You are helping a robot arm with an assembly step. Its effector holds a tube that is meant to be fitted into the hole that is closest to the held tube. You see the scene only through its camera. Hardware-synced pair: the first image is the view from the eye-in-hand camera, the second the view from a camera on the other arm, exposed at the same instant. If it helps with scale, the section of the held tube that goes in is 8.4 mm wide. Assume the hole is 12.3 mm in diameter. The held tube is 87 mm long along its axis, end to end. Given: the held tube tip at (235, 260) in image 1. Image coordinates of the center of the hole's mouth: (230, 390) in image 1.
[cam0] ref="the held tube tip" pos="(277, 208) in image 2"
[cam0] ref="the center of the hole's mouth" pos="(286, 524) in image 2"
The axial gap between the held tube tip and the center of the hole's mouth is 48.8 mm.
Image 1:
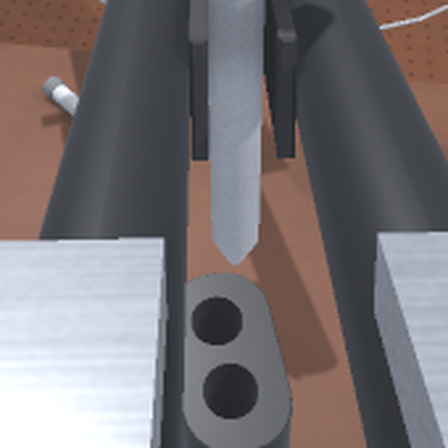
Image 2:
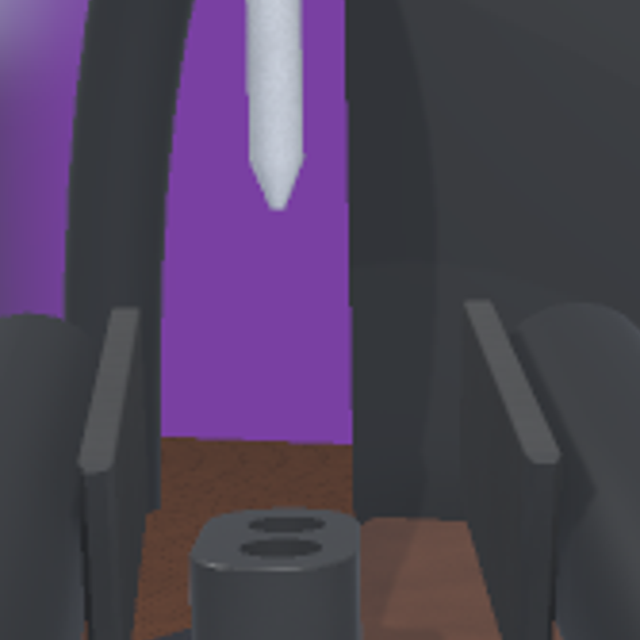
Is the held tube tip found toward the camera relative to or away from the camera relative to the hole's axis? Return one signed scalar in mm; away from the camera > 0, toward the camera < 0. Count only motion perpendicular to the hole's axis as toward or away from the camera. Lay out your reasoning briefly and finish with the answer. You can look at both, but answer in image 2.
Image 2: leading end at (277, 208), hole at (286, 524)
Image 1: leading end at (235, 260), hole at (230, 390)
Let g be the gap along the axis, d the offset away from image 2's camera, and s the offset to the right in image 2
s ≈ -0.4 mm
In image 2 it looks 48.2 mm out along the axis: 0.98 g + 0.2 d = 48.2
In image 1 it looks 21.2 mm out along the axis: 0.46 g - 0.86 d - 0.22 s = 21.2
Solving: g = 48.9 mm, d = 1.6 mm
=> 1.6
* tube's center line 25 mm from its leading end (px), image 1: (235, 167)
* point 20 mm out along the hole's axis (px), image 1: (230, 339)
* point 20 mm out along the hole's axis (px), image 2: (284, 396)
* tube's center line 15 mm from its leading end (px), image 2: (275, 111)
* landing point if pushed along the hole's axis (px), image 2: (284, 522)
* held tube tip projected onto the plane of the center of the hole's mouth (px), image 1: (234, 398)

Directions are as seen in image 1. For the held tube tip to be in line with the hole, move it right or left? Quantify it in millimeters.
0.8 mm left
